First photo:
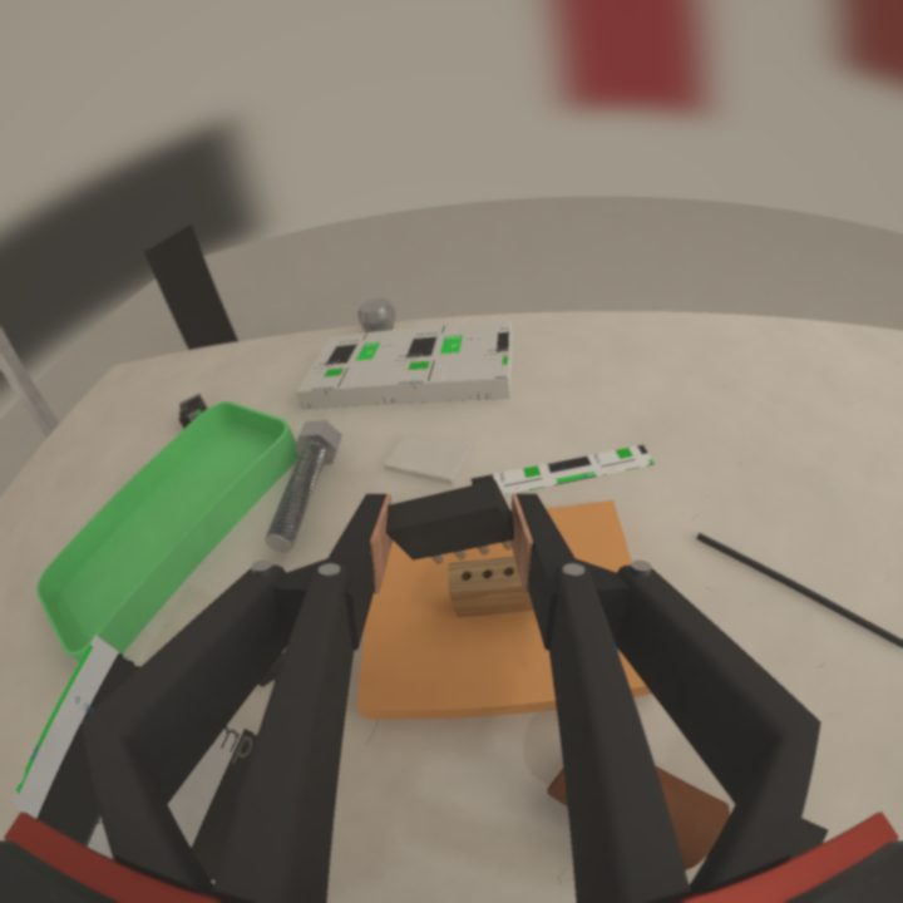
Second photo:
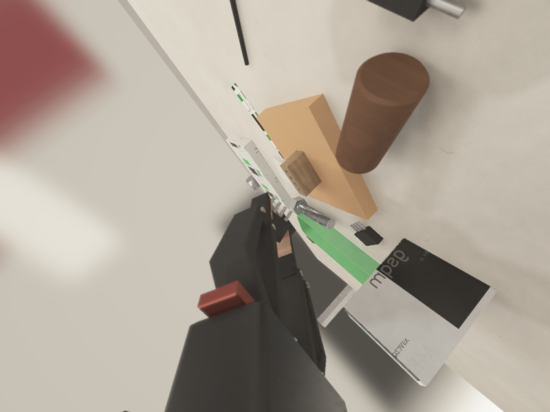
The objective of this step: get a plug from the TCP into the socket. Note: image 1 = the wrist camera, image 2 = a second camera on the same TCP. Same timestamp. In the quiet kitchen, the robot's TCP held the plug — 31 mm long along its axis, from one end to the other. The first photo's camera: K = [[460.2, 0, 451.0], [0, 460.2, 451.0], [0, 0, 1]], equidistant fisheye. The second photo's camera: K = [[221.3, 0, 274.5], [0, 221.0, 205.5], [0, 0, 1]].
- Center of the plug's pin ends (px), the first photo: (473, 553)
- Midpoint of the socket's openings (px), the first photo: (497, 572)
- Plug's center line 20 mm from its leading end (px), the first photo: (452, 525)
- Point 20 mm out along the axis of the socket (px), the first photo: (493, 541)
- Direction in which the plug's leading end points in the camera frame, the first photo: [0.34, 0.59, 0.73]
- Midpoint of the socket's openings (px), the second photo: (293, 181)
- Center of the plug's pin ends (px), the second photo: (282, 204)
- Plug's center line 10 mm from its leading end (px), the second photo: (277, 213)
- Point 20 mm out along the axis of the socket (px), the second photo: (278, 195)
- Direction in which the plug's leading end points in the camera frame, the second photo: [0.52, -0.84, 0.17]
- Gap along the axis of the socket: 22.9 mm
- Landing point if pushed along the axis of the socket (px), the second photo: (300, 187)
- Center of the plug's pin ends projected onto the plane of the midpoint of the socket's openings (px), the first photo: (480, 587)
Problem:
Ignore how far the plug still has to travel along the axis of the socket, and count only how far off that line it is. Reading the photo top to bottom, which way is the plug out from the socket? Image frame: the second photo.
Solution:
Toward the bottom
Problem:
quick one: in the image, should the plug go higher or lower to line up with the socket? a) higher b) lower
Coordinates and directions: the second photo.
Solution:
a
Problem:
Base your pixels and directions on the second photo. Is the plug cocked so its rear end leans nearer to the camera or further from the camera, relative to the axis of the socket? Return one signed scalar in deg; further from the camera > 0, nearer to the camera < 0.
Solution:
-1
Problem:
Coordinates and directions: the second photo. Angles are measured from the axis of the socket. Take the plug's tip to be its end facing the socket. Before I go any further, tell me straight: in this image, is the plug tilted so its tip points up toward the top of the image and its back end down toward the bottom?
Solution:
Yes
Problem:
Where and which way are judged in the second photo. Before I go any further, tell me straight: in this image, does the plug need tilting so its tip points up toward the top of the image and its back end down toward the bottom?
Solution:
No
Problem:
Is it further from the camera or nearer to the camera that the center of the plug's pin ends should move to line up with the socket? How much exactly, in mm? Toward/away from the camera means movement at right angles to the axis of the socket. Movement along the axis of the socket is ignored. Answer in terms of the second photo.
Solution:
Further, 1.6 mm
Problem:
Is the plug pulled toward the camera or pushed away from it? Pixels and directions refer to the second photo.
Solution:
pulled
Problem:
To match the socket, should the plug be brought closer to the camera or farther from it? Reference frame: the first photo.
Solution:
Farther
